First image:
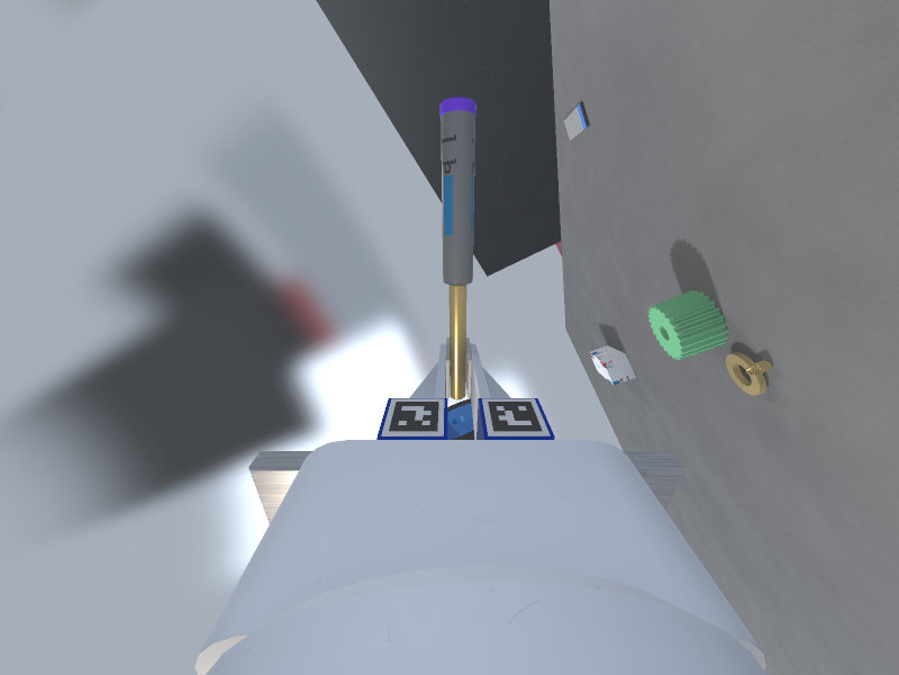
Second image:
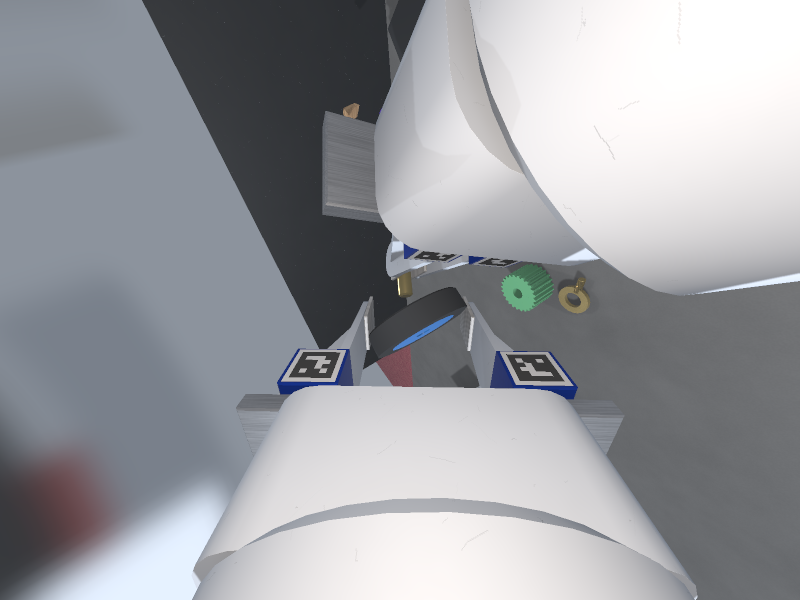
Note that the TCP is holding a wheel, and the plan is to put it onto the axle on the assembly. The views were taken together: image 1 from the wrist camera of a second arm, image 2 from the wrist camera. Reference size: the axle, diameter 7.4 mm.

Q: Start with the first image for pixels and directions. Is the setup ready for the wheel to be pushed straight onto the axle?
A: Not yet. Tilt the wheel's rear end 22° to the left and 10° away from the viewer, pivoting on its leading end. Move the wheel 1.0 mm to the left and 3.8 mm away from the viewer. Then guide it straight on.
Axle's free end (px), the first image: (457, 396)
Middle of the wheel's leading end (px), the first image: (459, 419)
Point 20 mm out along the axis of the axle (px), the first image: (457, 432)
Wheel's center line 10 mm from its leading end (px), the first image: (467, 438)
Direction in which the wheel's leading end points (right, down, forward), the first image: [-0.38, -0.91, -0.13]
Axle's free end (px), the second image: (405, 296)
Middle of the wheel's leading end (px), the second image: (412, 313)
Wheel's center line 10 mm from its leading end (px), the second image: (422, 331)
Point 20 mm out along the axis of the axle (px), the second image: (409, 334)
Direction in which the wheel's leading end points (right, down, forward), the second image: [-0.48, -0.85, 0.22]
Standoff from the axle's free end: 10.1 mm
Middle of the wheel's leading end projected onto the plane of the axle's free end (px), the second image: (410, 294)
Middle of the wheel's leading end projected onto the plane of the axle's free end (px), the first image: (459, 400)
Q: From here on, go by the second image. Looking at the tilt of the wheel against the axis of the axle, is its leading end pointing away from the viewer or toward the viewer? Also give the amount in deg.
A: 0°
